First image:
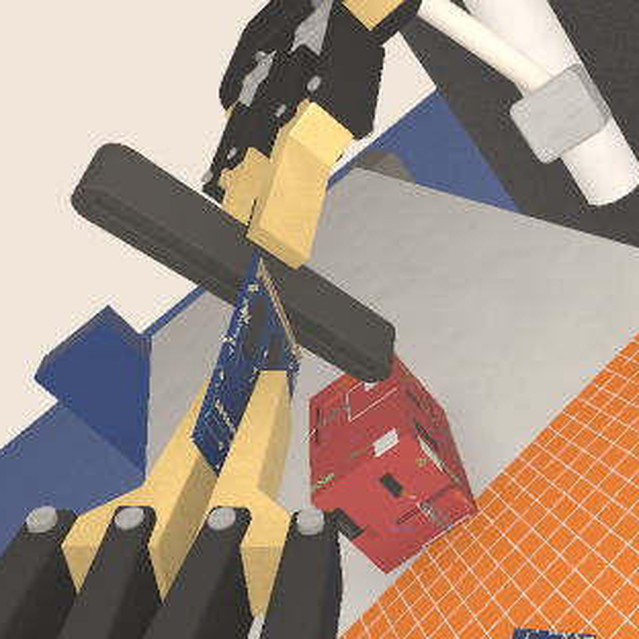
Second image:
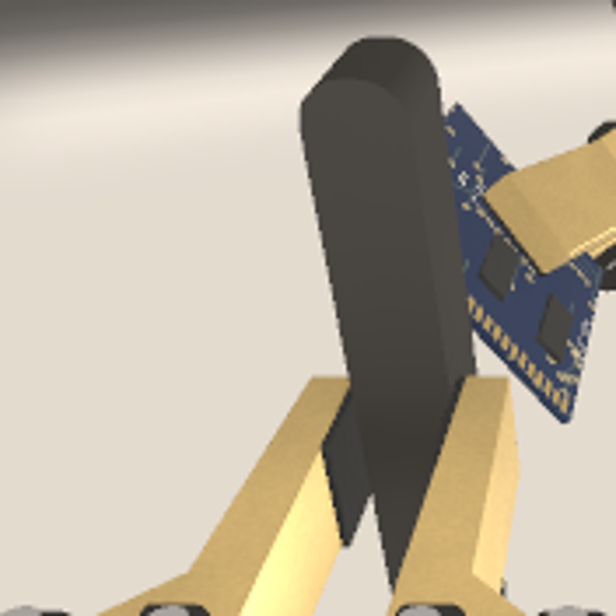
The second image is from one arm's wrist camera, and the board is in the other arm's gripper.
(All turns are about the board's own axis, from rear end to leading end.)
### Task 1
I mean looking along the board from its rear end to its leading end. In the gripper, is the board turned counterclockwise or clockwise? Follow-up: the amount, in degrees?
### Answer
6° counterclockwise
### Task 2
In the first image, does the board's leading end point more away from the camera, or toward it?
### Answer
Away
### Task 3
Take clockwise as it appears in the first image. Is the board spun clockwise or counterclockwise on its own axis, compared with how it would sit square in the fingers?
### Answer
Counterclockwise
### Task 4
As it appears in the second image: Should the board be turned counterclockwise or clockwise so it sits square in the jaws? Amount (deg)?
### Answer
6° counterclockwise
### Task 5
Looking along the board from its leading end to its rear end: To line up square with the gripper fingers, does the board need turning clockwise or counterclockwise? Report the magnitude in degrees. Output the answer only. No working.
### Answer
6° counterclockwise
